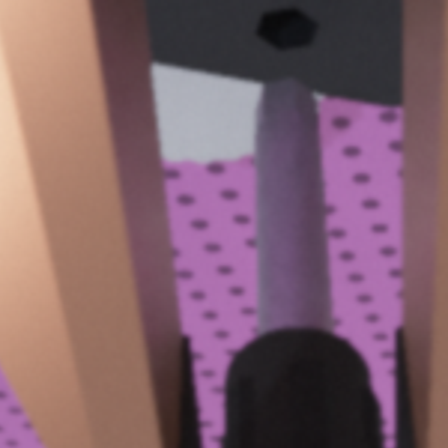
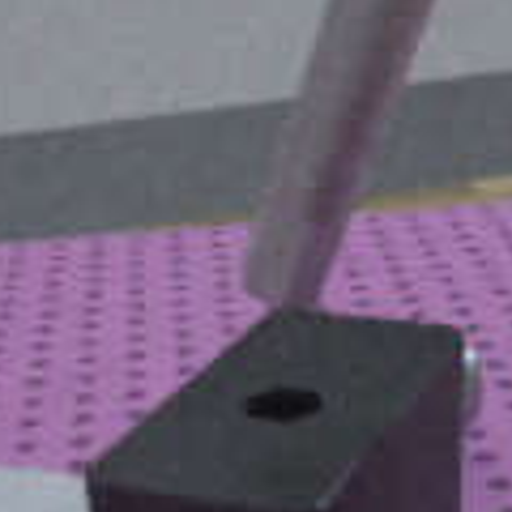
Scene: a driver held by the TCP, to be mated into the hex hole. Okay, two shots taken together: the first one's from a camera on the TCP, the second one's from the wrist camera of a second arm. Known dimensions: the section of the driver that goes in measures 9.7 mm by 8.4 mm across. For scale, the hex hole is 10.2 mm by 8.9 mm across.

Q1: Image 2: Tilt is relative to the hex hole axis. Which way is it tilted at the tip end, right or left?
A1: left
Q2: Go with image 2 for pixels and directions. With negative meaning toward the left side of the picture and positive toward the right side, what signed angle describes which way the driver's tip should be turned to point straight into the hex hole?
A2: +21°
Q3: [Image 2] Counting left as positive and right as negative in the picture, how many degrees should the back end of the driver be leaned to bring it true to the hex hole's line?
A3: 21°
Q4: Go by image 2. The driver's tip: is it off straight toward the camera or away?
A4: Away, by 6°.
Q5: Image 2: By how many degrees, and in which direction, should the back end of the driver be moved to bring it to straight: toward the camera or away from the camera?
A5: 6°, away from the camera
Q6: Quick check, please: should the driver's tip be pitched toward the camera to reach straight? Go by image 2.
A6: Yes
